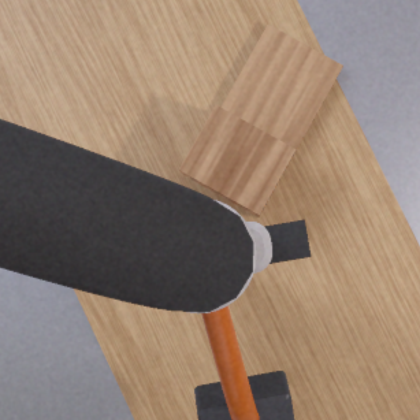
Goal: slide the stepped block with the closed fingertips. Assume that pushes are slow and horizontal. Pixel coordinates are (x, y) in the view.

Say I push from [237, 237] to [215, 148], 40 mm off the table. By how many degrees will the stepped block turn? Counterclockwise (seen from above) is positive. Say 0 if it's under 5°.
-14
